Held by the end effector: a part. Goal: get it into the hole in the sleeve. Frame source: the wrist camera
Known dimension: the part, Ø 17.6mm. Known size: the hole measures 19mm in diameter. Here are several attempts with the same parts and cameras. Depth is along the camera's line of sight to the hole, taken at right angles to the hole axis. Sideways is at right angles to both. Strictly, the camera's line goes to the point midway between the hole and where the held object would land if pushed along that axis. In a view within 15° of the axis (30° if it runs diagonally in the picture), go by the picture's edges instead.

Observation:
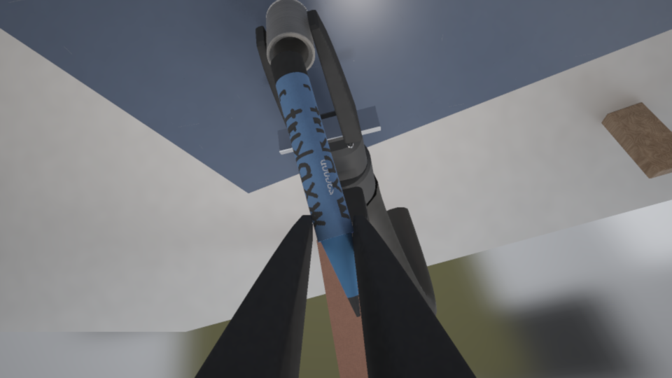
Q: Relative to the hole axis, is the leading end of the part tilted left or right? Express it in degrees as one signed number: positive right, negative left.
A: -10

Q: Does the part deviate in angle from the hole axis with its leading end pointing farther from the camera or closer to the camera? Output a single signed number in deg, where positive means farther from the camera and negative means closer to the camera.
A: -17
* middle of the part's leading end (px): (286, 61)
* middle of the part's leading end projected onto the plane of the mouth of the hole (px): (286, 56)
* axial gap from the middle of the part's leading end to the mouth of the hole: 4.2 mm

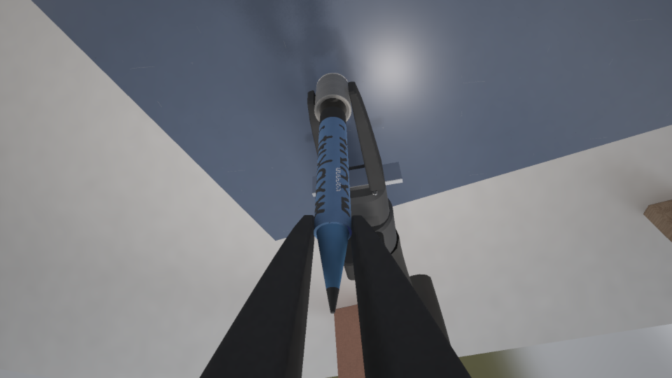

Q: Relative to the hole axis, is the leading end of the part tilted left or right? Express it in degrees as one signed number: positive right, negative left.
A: 0

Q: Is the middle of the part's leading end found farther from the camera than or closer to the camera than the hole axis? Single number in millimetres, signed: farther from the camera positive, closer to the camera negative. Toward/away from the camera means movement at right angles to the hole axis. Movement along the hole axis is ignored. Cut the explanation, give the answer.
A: 0.0

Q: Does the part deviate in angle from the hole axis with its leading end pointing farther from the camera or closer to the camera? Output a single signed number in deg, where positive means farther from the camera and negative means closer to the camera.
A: 0
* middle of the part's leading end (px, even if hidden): (332, 117)
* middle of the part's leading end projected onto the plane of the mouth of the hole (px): (332, 111)
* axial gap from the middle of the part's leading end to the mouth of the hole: 6.7 mm

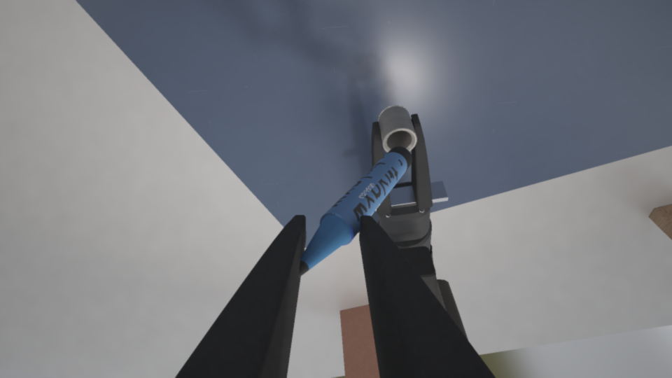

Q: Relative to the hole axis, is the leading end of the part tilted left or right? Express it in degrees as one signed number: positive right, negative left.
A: +21

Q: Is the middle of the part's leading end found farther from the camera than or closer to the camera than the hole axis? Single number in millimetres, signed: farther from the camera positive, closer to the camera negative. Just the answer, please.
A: -4.2

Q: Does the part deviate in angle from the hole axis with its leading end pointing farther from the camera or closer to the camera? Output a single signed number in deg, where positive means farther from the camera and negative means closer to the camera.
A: +26
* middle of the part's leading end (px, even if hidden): (400, 157)
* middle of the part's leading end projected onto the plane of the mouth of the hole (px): (395, 139)
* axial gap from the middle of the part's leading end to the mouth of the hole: 21.5 mm
